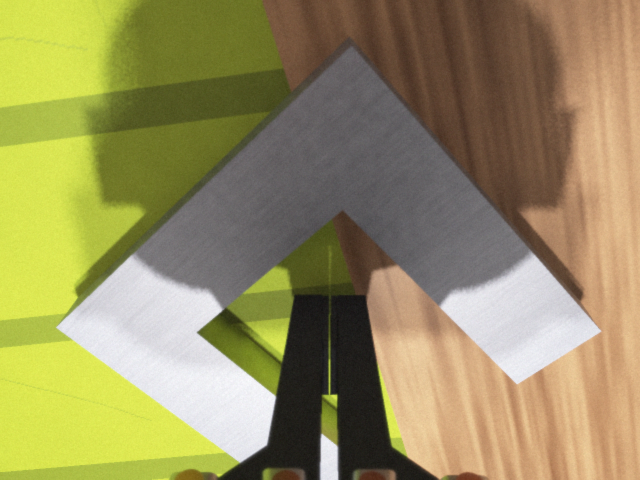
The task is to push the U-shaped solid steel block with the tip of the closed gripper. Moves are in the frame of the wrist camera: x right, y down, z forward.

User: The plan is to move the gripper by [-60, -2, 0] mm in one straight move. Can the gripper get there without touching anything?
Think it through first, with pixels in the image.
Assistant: Path of the gripper's tip: [329, 319] to [93, 312]
Height above the table: 8 mm to 8 mm
After 16 mm, a finger hits the U-shaped solid steel block at [226, 305].
Answer: No.
